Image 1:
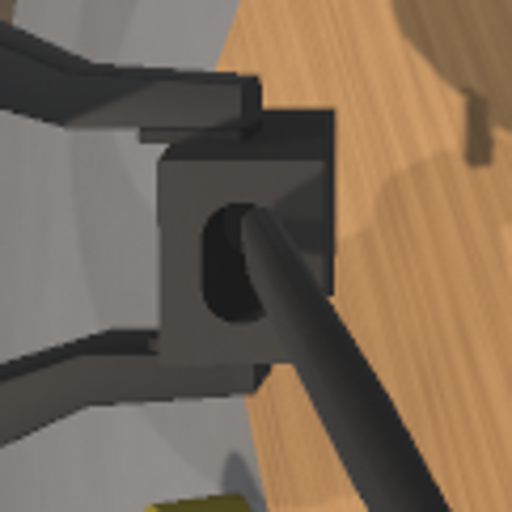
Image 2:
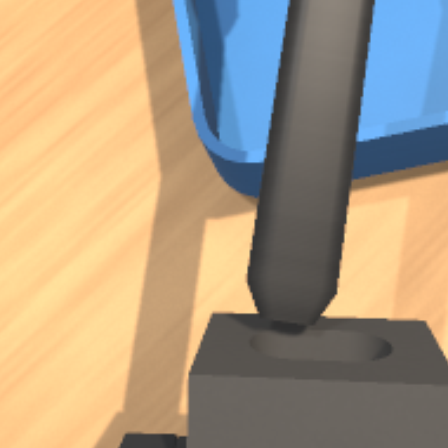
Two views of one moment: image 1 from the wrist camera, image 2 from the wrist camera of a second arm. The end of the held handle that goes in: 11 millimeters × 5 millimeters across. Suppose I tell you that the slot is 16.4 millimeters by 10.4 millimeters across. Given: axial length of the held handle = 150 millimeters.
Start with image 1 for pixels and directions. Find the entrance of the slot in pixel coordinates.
[241, 263]
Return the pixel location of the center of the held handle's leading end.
[257, 237]
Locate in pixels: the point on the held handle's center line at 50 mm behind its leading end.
[356, 413]
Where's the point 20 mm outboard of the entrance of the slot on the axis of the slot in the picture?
[229, 307]
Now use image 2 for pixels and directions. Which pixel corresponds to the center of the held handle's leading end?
[286, 321]
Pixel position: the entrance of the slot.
[320, 344]
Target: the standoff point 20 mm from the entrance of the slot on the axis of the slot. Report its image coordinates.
[325, 170]
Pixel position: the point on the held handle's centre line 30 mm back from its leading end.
[321, 78]
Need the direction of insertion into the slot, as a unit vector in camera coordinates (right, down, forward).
[-0.02, 1.00, 0.04]
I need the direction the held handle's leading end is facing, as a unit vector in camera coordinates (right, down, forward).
[-0.15, 0.97, -0.20]
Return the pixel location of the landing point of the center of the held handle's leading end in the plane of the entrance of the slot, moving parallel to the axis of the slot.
[286, 336]
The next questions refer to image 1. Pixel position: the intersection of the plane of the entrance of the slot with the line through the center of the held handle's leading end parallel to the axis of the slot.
[258, 233]
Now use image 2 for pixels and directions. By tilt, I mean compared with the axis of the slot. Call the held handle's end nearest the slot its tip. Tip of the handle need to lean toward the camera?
No
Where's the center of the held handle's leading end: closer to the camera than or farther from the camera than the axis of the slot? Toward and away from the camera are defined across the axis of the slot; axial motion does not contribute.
farther
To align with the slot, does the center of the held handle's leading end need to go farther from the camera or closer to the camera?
closer
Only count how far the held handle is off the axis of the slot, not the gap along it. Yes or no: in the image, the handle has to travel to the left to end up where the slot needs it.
No
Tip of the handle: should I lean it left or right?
Right.
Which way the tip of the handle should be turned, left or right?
It should be turned to the right.
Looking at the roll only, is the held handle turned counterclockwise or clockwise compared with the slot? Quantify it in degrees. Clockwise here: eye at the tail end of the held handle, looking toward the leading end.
counterclockwise, 9°
